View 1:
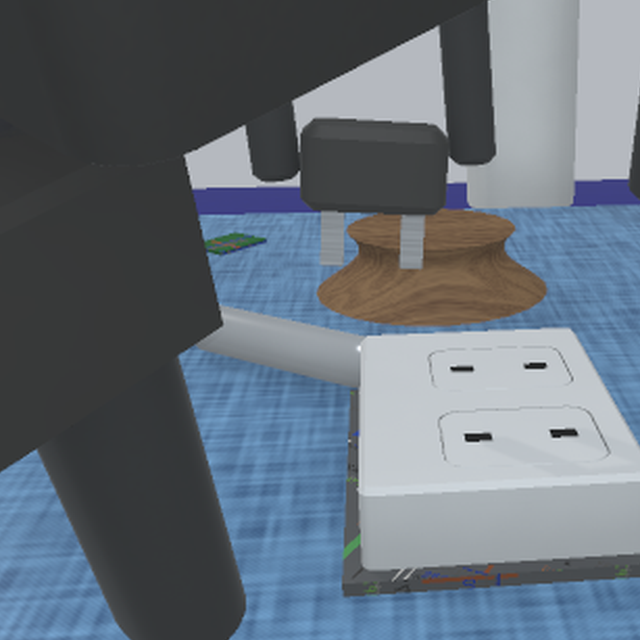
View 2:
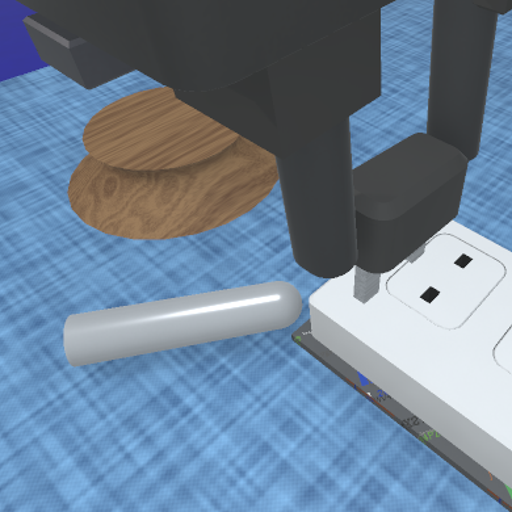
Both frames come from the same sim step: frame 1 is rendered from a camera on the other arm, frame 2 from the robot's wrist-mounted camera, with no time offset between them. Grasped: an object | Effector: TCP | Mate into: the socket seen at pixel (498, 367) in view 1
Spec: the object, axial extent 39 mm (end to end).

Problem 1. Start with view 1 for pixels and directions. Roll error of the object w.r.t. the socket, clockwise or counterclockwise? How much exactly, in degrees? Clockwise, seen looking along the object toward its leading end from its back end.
0 deg

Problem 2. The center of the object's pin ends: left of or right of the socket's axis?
left

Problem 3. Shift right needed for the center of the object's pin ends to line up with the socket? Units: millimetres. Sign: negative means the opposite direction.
36

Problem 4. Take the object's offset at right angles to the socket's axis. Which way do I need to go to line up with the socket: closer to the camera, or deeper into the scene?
Deeper into the scene.

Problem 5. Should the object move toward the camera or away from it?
away

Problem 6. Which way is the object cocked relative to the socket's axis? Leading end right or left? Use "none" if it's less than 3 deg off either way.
left

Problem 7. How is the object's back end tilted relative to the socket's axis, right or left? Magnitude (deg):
4 deg right

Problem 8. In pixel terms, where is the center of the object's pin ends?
(371, 266)

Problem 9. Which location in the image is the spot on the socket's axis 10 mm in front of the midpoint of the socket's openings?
(499, 336)

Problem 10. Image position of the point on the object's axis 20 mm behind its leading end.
(373, 195)

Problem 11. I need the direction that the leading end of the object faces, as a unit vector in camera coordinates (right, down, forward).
[-0.07, 0.93, 0.36]

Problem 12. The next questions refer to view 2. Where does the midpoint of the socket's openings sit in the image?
(447, 277)

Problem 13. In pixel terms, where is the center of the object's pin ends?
(390, 275)

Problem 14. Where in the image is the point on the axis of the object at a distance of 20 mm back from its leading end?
(396, 223)

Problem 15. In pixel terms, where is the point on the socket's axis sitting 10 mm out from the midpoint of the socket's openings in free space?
(450, 258)

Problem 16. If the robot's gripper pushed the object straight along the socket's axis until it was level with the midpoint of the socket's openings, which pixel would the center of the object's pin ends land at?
(386, 340)

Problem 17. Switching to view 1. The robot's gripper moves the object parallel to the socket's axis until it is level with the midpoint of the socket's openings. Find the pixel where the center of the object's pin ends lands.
(376, 373)

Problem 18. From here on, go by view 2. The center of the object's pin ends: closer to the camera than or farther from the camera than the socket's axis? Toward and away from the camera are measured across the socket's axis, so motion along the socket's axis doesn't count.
closer

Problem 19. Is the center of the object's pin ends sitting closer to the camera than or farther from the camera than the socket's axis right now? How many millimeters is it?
31 mm closer
